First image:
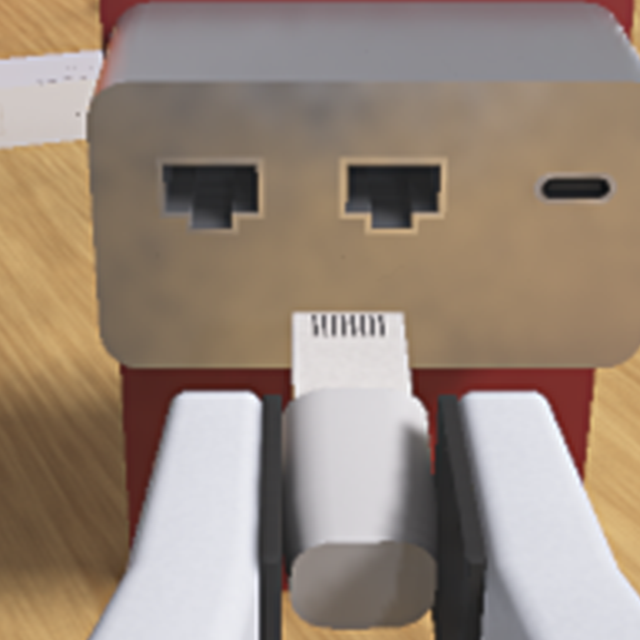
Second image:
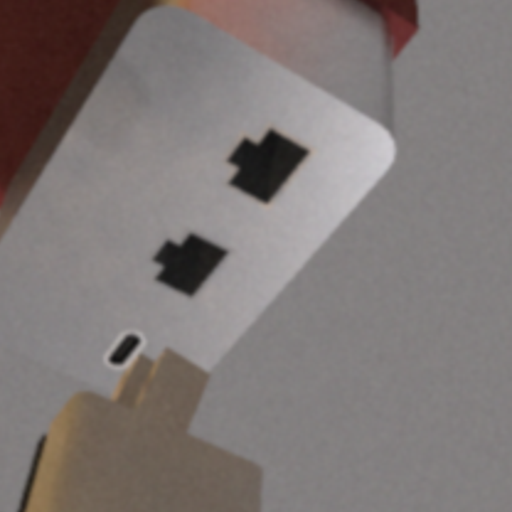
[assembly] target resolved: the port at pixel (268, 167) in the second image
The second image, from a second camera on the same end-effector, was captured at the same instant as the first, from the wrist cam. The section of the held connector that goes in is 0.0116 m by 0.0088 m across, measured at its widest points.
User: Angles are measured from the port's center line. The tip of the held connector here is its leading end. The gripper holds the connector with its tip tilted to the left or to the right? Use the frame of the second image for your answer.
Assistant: The tip is tilted to the right.
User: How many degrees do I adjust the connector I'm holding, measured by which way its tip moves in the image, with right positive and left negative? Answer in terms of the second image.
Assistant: -10°
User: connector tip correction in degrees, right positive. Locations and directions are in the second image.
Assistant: -10
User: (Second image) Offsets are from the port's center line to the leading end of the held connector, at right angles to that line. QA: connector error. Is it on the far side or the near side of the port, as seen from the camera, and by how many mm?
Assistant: Far side, 13 mm
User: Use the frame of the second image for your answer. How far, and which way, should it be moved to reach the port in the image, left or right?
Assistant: 9 mm right
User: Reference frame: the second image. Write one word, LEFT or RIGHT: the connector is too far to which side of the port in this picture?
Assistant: LEFT
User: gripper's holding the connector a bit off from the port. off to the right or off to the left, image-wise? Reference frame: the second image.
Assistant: to the left
